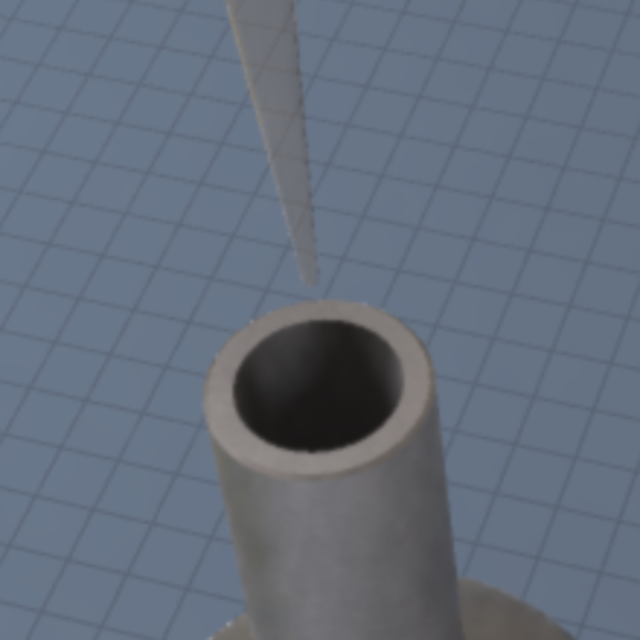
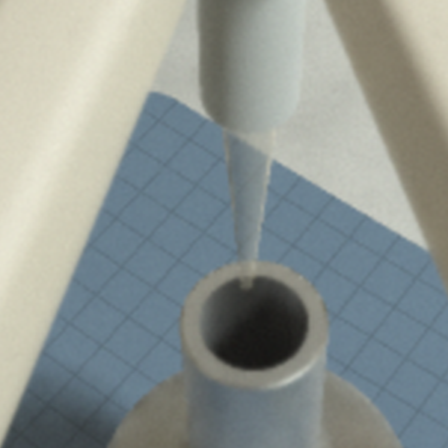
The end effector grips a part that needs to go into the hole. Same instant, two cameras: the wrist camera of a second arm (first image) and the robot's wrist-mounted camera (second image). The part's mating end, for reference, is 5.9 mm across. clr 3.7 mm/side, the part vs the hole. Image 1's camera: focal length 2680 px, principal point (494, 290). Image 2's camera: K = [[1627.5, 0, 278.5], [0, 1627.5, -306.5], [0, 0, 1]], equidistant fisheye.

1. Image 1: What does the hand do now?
It's lined up and straight, so push it straight in.

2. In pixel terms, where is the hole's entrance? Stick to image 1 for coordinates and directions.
(318, 384)

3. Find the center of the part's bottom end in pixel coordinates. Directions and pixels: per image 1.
(311, 281)

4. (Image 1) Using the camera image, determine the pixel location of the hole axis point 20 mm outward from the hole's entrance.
(289, 208)

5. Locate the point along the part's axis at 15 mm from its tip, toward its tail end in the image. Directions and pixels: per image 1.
(285, 138)

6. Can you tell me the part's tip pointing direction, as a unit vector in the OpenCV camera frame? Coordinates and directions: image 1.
[0.07, 0.67, 0.74]

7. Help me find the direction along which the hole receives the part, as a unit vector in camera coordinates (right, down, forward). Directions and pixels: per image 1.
[0.05, 0.66, 0.75]

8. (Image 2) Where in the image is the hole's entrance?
(253, 322)

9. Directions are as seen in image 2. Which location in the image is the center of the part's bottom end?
(246, 284)

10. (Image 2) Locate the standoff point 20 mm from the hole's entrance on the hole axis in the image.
(253, 242)

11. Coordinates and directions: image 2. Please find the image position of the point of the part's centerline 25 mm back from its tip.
(248, 175)

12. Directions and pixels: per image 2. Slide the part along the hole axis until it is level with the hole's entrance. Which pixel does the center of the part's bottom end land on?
(247, 327)

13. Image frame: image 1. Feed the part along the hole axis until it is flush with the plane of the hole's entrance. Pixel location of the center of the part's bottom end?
(326, 376)
